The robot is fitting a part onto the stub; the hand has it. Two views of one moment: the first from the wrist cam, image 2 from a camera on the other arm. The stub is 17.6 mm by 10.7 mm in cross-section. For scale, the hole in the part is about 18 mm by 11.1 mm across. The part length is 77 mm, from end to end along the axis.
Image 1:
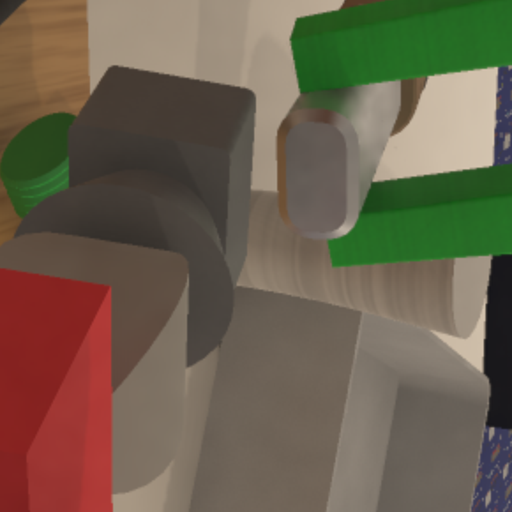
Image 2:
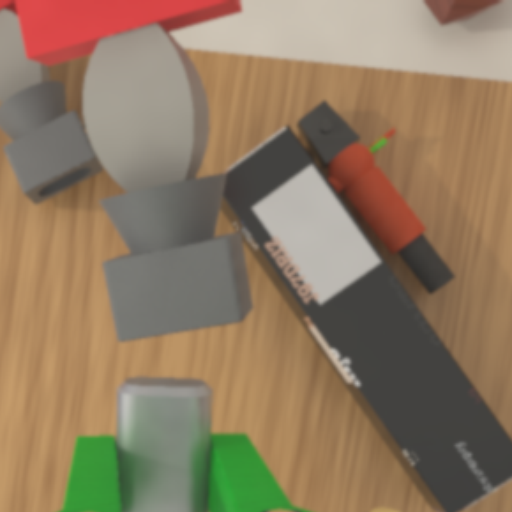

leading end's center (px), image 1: (179, 167)
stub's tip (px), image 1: (316, 178)
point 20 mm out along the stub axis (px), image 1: (290, 228)
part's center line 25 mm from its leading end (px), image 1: (126, 276)
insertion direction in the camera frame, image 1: [0.01, -0.43, 0.90]
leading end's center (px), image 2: (187, 325)
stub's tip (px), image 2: (164, 381)
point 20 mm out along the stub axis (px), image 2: (167, 271)
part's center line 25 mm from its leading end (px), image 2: (163, 196)
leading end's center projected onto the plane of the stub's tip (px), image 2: (185, 365)
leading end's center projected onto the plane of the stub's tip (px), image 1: (194, 149)

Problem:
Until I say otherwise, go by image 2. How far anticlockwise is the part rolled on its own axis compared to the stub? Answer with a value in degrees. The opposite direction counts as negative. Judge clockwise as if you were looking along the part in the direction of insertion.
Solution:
-7

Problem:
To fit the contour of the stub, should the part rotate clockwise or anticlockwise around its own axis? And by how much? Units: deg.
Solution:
7° anticlockwise

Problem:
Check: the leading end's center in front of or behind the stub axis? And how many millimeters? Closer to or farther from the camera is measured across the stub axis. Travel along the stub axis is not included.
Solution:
15.4 mm behind

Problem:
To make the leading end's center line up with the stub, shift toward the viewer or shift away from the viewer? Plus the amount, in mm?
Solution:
15.4 mm toward

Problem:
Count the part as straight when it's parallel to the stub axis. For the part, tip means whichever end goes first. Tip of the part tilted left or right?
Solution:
Right

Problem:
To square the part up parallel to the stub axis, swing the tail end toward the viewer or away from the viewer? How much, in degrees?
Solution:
1° toward

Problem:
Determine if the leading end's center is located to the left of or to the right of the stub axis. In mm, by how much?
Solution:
4.0 mm right

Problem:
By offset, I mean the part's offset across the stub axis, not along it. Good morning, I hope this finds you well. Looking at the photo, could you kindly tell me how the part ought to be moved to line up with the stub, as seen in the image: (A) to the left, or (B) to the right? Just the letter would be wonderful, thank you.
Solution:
A
